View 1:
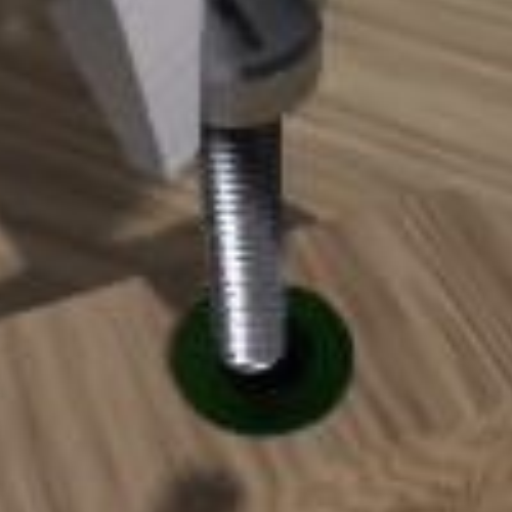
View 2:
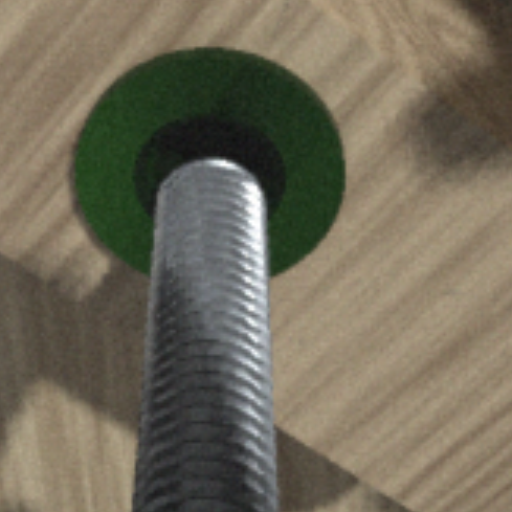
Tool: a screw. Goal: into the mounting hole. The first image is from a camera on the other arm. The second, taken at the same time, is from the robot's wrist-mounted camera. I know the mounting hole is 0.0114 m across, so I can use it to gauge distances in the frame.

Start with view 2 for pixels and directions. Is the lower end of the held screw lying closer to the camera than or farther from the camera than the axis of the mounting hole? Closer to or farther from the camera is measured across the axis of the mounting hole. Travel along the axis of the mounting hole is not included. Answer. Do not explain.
farther
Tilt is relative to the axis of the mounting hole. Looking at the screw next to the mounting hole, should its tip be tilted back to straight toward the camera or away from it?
Its tip should be tilted back away from the camera.
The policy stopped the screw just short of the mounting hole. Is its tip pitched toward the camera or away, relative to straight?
Its tip is pitched toward the camera.
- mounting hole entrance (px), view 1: [263, 350]
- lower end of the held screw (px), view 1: [249, 343]
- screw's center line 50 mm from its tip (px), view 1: [234, 60]
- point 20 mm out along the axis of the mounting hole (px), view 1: [265, 253]
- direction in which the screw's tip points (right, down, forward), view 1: [-0.03, 0.71, 0.71]
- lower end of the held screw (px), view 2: [211, 201]
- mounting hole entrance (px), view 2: [209, 179]
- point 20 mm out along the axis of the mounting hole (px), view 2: [203, 316]
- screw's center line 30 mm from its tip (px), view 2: [206, 444]
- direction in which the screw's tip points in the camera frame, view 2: [0.06, -0.50, 0.86]
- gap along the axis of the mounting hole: 0.3 mm
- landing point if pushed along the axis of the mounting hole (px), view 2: [211, 199]
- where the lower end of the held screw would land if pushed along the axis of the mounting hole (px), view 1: [249, 345]
